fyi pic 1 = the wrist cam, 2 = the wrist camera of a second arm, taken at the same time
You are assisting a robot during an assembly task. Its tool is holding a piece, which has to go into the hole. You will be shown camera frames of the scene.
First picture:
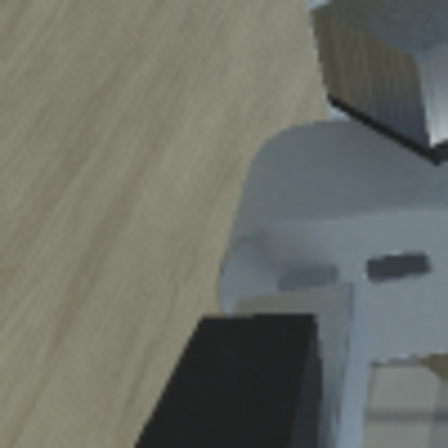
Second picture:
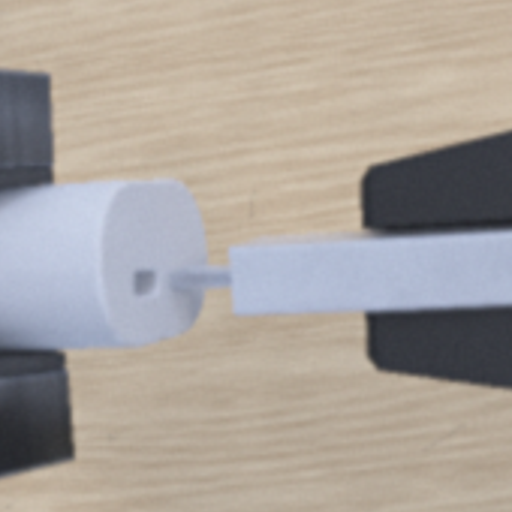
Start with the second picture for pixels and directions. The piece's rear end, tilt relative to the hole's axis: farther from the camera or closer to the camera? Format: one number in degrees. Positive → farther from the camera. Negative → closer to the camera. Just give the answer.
0
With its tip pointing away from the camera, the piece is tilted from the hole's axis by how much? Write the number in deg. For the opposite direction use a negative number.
0
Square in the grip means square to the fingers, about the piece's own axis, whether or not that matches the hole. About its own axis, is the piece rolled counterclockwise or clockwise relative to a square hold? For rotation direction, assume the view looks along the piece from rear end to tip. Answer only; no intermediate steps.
counterclockwise
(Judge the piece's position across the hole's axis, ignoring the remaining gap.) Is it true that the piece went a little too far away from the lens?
Yes
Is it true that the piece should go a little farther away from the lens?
No
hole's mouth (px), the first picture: (396, 267)
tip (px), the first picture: (311, 277)
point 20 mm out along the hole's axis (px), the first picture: (382, 440)
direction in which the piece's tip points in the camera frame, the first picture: [0.01, -0.44, 0.90]
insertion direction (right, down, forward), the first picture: [0.01, -0.44, 0.90]
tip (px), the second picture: (179, 277)
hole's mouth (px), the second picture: (147, 282)
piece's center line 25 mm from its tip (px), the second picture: (488, 263)
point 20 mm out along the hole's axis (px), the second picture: (404, 272)
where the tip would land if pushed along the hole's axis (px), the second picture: (177, 278)
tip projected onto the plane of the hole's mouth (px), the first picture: (312, 276)
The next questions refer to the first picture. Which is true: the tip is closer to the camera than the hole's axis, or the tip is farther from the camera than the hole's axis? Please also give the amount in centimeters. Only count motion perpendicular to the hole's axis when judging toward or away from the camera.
farther, 0.16 cm
